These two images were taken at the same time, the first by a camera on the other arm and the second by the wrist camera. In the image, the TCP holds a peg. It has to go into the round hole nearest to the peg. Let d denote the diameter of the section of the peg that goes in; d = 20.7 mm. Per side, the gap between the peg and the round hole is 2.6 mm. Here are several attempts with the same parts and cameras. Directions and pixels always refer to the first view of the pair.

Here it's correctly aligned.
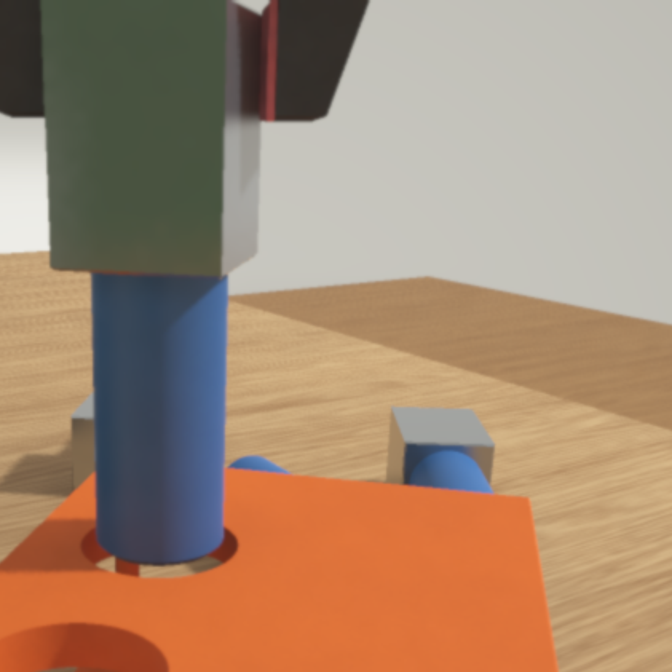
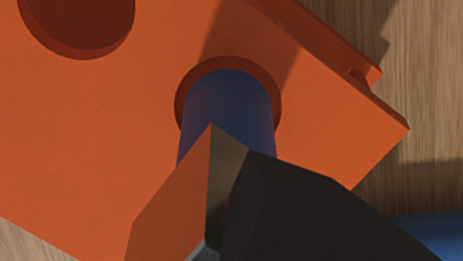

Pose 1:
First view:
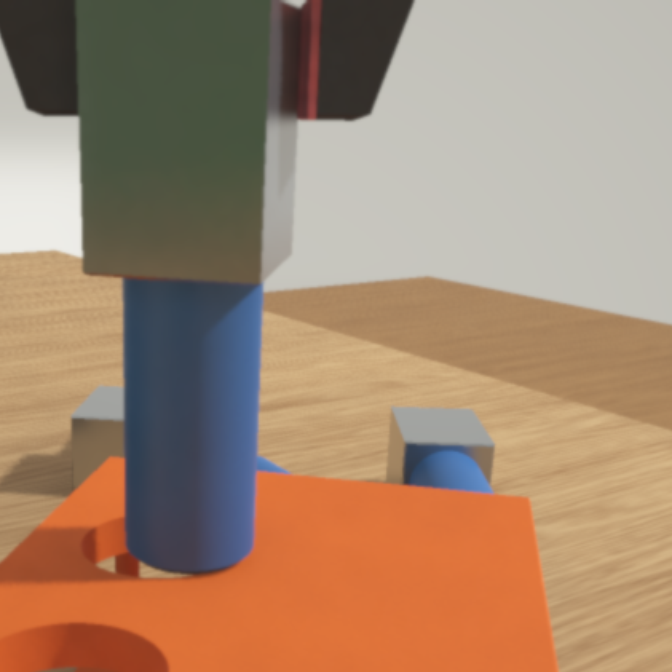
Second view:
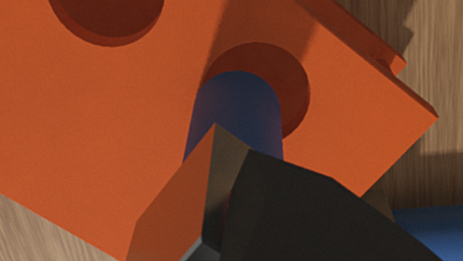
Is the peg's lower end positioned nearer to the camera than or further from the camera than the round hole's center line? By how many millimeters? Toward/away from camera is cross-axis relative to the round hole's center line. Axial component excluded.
nearer, 2.9 mm
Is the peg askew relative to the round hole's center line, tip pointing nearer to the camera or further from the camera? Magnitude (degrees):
further, 2 degrees
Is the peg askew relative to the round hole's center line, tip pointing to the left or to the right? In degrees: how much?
0 degrees
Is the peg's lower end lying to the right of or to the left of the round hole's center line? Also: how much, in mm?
right, 4.8 mm
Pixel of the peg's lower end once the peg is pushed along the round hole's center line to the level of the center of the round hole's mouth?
(189, 550)
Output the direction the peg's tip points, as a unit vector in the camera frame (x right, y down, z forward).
[-0.02, 0.94, 0.34]

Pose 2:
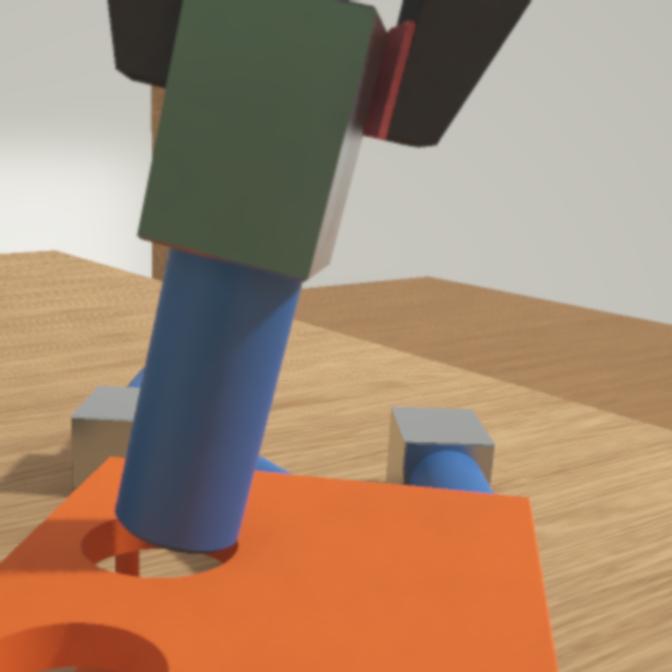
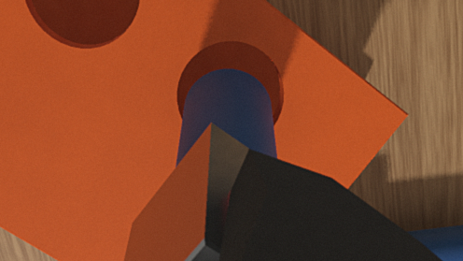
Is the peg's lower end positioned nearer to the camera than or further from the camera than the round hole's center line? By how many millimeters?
0.0 mm
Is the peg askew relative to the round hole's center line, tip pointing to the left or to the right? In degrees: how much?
left, 12 degrees
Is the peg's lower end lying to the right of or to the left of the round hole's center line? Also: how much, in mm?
right, 2.5 mm
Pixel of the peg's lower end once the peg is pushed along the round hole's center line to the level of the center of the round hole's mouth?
(175, 543)
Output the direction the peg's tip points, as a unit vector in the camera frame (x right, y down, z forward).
[-0.22, 0.93, 0.30]

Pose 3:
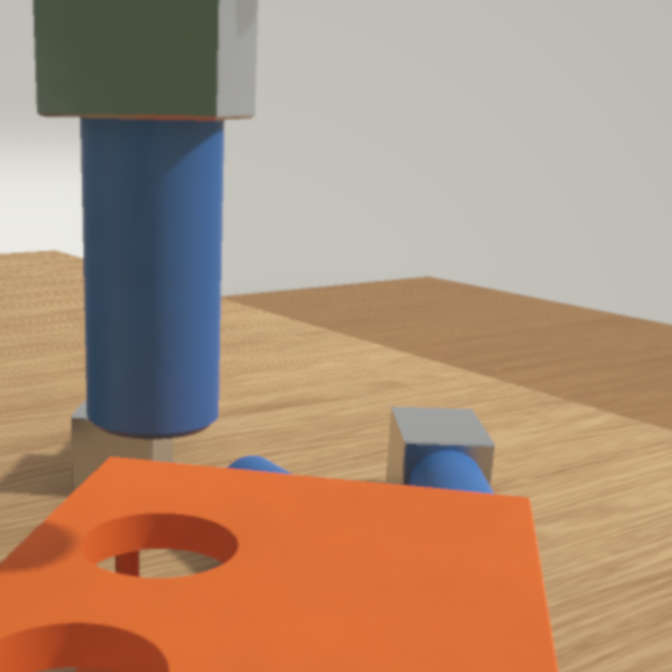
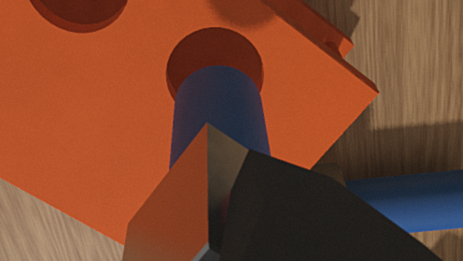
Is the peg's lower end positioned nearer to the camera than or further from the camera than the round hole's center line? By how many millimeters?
0.0 mm
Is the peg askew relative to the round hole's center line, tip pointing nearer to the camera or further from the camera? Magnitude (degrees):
0 degrees
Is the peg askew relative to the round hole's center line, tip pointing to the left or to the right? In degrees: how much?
0 degrees
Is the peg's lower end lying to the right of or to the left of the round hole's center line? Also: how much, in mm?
left, 1.1 mm
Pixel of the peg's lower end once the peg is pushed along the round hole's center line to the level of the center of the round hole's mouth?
(153, 543)
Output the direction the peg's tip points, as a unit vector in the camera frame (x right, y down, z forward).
[-0.02, 0.95, 0.31]

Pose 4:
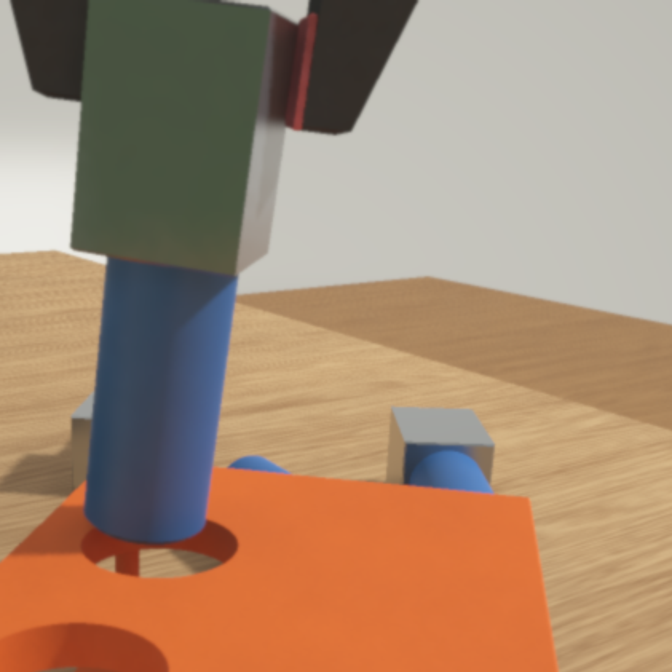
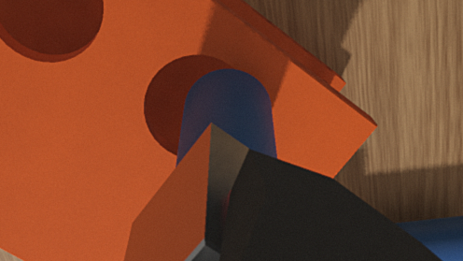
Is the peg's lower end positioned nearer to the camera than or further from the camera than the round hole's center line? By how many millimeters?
further, 6.6 mm
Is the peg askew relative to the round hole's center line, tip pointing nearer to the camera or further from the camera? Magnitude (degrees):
further, 2 degrees
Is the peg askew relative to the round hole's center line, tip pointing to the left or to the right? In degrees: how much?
left, 6 degrees
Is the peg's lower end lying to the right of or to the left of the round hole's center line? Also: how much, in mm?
left, 2.6 mm
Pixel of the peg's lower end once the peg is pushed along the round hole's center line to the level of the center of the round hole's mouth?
(144, 527)
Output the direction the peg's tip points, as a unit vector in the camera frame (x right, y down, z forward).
[-0.12, 0.94, 0.33]

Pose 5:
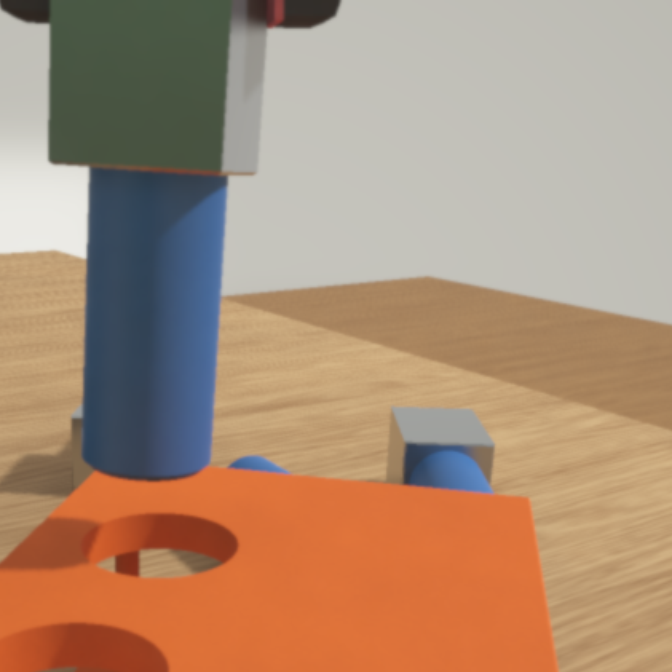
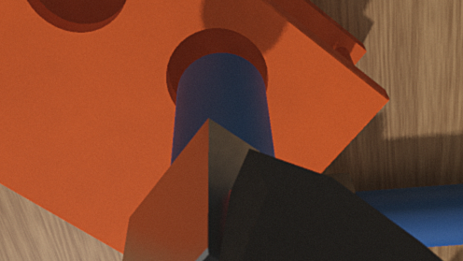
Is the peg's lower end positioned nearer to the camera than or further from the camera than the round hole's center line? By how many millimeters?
further, 0.6 mm
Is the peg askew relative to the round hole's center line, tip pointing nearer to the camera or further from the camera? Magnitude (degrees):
nearer, 2 degrees
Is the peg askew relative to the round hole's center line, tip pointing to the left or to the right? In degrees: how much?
left, 3 degrees
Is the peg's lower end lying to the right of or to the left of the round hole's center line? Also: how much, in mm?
left, 2.2 mm
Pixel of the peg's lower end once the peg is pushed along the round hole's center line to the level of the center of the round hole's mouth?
(146, 541)
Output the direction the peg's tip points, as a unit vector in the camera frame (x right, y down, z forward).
[-0.06, 0.96, 0.26]
